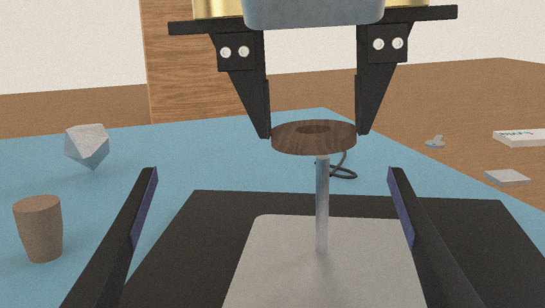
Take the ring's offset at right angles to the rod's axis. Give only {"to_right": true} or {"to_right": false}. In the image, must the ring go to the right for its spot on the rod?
{"to_right": true}

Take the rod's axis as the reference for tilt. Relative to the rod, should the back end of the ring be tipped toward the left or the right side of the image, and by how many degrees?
Toward the right side, 2 degrees
